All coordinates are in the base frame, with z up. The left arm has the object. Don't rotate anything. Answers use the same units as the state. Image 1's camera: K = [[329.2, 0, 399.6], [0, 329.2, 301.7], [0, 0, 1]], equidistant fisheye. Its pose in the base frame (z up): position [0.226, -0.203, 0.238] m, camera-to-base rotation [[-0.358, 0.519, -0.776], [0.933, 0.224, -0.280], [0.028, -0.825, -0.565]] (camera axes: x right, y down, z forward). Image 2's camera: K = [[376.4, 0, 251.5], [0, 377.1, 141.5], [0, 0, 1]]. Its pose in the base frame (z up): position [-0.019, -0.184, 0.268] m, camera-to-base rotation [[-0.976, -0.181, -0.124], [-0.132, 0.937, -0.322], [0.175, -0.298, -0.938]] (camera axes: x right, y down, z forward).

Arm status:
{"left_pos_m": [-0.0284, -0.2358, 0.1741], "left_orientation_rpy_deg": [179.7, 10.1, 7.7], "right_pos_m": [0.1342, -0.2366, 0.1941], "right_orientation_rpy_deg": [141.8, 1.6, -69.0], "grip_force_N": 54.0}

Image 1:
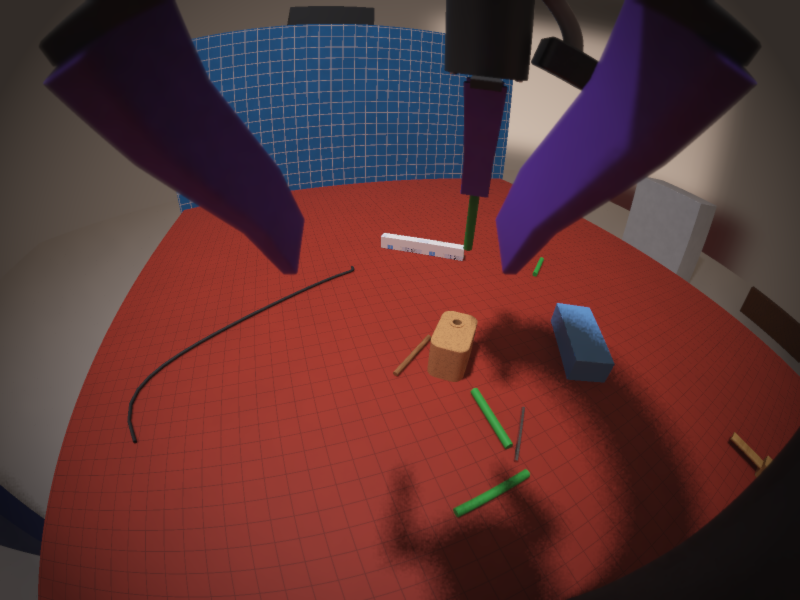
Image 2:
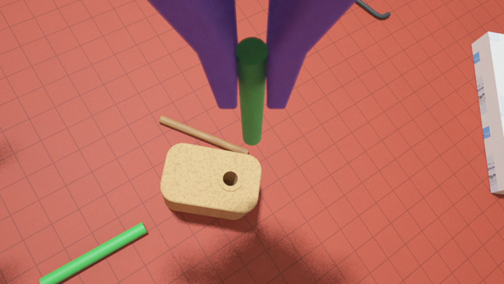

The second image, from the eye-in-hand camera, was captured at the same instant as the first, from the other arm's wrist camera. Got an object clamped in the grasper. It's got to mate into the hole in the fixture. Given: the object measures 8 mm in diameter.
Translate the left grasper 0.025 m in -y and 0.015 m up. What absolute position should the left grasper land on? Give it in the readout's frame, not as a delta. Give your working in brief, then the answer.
Now at [-0.0284, -0.2358, 0.1741]
Move by [0.0000, -0.0250, 0.0150]
x: -0.0284 + 0.0000 = -0.0284
y: -0.2358 - 0.0250 = -0.2608
z: 0.1741 + 0.0150 = 0.1891
=> [-0.0284, -0.2608, 0.1891]
